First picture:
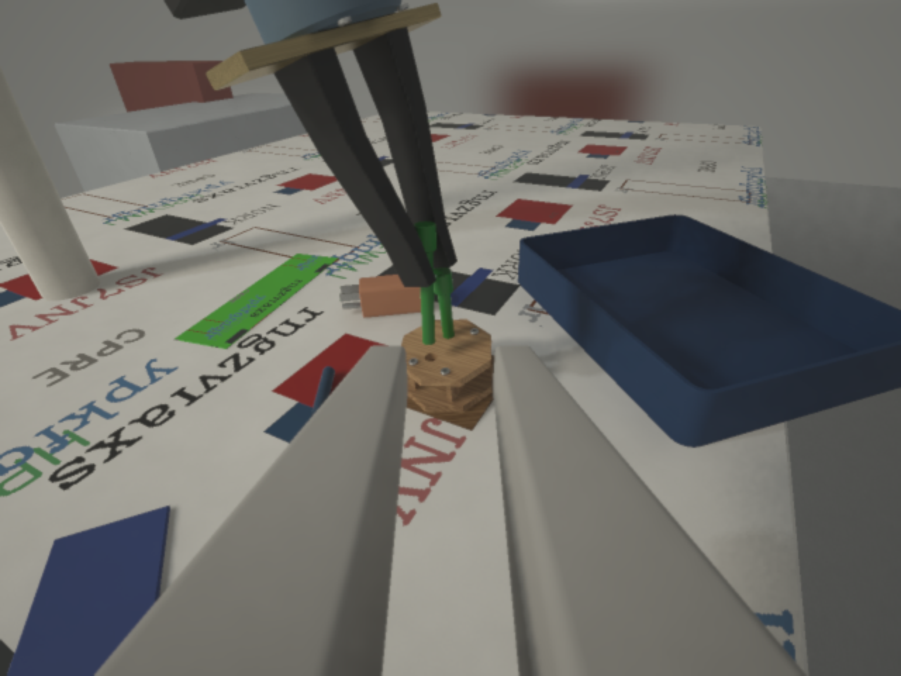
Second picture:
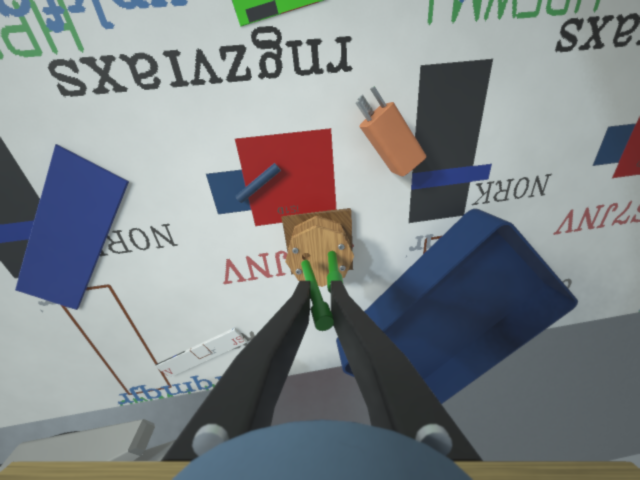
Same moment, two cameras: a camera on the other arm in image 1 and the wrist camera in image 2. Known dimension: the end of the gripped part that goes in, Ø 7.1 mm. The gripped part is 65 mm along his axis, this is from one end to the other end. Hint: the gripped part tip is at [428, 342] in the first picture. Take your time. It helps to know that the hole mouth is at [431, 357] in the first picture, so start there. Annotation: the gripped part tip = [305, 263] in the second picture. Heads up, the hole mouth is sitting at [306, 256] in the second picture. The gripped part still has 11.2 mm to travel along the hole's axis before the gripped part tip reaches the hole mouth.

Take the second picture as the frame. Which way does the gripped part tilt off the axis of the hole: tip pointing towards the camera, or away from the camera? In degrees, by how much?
Away, 4°

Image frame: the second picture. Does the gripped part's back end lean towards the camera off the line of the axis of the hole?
Yes

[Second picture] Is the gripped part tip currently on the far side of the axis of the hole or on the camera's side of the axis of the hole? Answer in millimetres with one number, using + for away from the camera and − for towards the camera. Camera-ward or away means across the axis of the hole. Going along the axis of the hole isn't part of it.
0.0

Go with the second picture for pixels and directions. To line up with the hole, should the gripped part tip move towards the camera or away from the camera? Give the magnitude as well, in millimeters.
0.0 mm
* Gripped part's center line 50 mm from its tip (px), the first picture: [425, 254]
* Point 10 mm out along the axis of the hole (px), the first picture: [429, 343]
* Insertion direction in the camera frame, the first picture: [0.09, 0.77, 0.63]
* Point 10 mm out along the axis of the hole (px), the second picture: [305, 263]
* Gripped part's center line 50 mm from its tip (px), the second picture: [318, 305]
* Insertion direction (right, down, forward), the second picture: [-0.01, -0.44, 0.90]
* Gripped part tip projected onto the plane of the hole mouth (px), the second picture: [306, 256]
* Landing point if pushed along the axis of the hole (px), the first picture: [431, 357]
